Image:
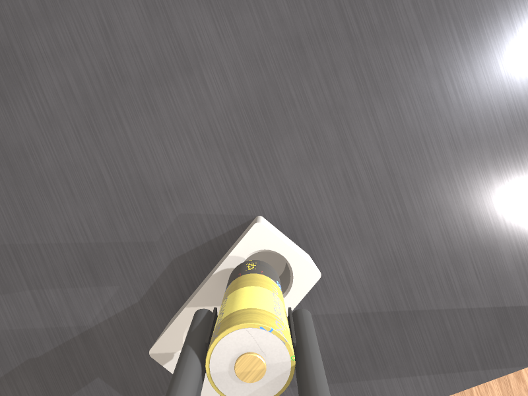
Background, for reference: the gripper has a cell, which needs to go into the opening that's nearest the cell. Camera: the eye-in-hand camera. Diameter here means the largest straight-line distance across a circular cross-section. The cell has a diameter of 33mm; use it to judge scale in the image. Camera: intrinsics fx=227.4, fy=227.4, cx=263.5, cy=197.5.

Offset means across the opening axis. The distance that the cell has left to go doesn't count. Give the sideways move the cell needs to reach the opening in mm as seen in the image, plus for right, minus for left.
+6.6 mm

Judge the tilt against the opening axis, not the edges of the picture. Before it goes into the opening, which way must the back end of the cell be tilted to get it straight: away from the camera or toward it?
The back end must be tilted 3.3° toward the camera.

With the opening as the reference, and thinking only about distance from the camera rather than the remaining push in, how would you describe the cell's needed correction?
Closer to the camera
